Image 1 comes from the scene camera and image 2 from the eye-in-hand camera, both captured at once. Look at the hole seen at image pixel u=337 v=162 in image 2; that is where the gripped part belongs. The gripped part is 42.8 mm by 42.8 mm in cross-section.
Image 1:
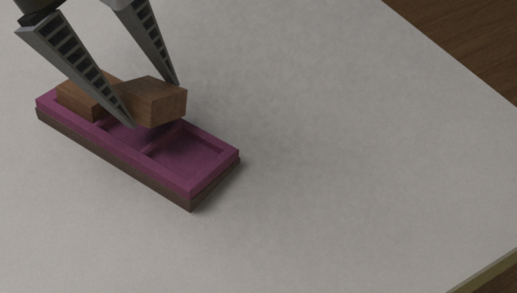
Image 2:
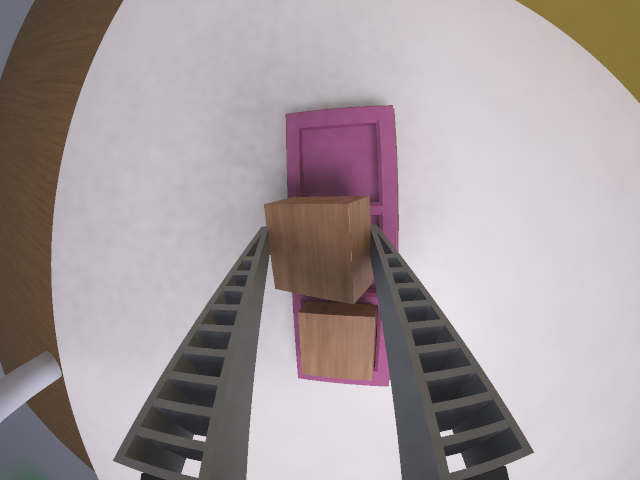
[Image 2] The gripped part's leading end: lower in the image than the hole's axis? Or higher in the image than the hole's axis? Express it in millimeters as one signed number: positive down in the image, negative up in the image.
40.1
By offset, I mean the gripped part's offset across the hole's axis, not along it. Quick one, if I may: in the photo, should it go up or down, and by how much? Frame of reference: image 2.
Up, 40.1 mm
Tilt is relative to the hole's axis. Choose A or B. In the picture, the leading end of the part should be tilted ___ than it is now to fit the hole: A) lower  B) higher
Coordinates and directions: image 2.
A
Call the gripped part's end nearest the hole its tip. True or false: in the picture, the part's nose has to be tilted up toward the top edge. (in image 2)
False
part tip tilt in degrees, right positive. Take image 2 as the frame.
17
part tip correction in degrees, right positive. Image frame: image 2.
-17
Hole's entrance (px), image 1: (185, 150)
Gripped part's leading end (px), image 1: (148, 114)
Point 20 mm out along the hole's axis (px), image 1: (184, 132)
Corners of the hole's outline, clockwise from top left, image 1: (145, 153), (182, 125), (224, 148), (188, 178)
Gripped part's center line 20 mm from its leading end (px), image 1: (149, 90)
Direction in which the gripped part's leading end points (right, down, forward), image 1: [-0.13, 0.90, 0.40]
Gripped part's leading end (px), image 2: (331, 238)
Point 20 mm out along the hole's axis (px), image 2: (329, 157)
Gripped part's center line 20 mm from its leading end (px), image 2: (309, 250)
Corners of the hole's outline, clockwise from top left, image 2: (297, 127), (375, 121), (378, 202), (299, 203)
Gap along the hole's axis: 15.9 mm
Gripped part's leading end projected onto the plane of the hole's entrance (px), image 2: (336, 234)
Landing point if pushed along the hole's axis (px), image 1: (149, 128)
